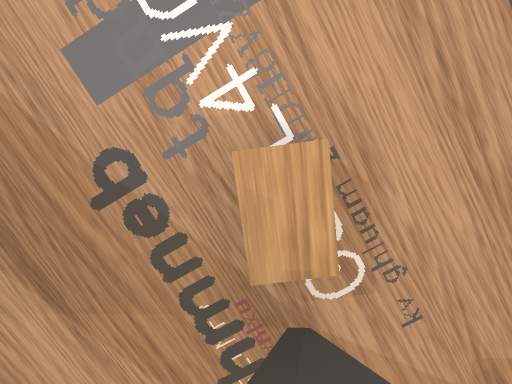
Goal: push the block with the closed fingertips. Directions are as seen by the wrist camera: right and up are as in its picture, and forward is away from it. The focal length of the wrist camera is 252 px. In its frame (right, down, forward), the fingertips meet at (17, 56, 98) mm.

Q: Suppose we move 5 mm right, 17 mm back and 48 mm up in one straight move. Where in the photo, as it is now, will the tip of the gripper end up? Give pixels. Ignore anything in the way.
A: (322, 216)

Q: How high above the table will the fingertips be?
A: 14 mm

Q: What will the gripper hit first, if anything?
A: The block

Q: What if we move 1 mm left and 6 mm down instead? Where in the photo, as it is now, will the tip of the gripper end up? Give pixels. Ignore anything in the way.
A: (295, 350)

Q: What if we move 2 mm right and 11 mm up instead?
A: (302, 308)
